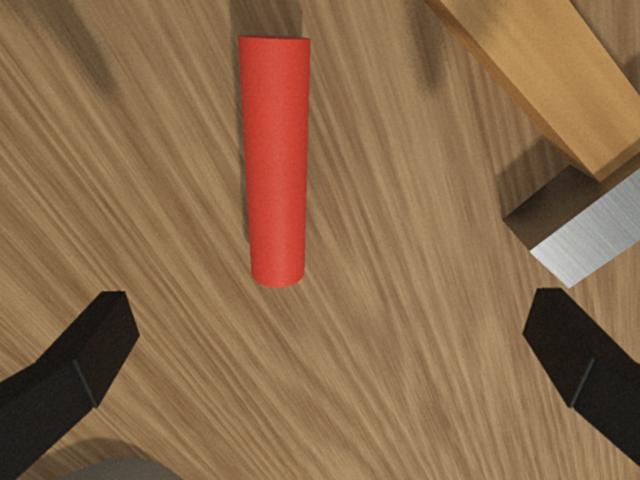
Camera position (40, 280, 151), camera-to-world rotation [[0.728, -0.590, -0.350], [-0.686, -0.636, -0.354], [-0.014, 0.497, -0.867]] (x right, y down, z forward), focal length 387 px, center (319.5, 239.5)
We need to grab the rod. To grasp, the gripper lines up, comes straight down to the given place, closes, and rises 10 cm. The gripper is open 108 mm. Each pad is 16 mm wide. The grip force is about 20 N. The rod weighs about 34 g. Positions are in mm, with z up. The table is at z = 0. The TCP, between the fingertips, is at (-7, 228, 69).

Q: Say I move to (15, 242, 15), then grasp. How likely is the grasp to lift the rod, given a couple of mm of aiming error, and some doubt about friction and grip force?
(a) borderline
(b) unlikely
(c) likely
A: a

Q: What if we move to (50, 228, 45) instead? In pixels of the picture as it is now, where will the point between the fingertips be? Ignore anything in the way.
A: (479, 148)

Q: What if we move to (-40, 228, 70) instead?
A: (247, 372)

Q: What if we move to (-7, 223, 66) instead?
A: (341, 316)

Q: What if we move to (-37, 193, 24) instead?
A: (330, 326)
